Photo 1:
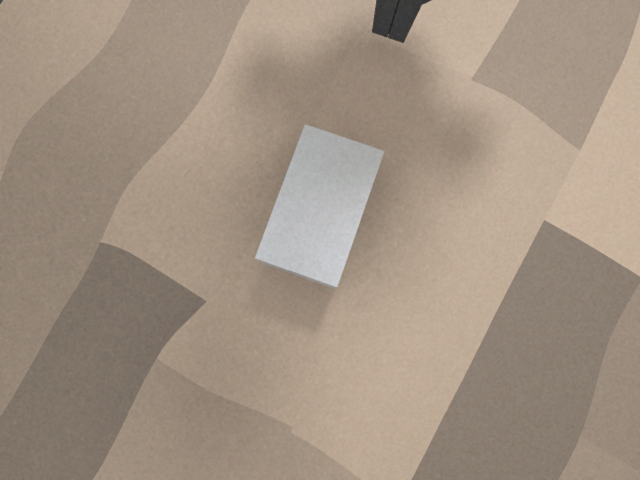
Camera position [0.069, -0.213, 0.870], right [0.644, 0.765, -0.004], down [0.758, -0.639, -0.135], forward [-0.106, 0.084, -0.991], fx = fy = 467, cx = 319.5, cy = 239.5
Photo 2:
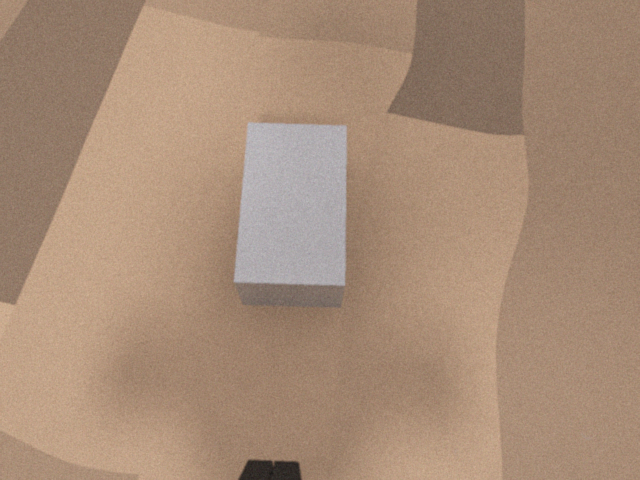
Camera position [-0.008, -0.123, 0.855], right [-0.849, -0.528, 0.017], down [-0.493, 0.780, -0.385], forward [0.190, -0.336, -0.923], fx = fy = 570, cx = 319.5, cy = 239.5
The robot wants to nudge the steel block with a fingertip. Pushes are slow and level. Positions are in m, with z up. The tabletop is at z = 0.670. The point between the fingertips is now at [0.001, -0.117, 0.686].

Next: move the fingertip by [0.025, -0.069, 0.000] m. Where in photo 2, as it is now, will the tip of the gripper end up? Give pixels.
[325, 237]

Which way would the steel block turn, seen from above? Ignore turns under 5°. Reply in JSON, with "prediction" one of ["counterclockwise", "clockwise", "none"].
{"prediction": "counterclockwise"}
